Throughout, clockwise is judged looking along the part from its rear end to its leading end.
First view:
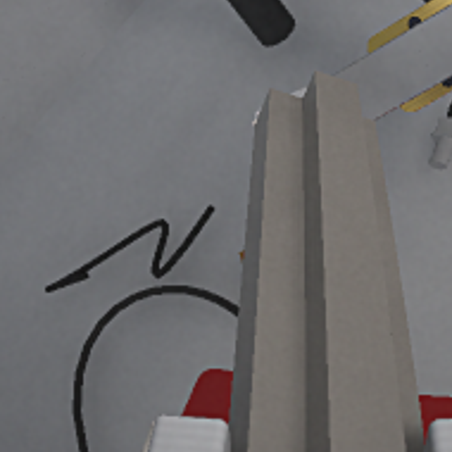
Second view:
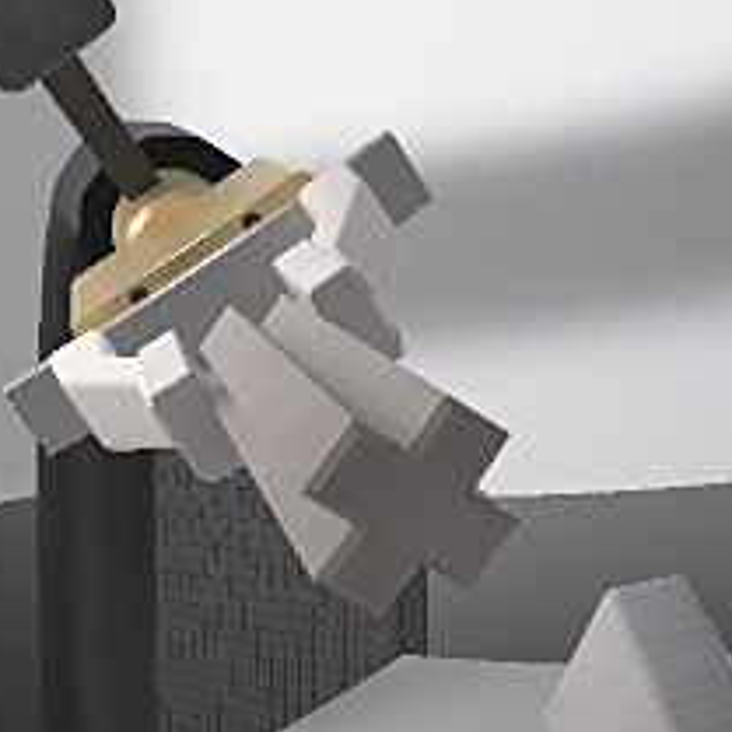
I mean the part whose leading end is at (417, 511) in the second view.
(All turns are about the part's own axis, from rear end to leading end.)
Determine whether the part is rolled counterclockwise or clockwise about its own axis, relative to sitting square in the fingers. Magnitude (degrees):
22.1° clockwise
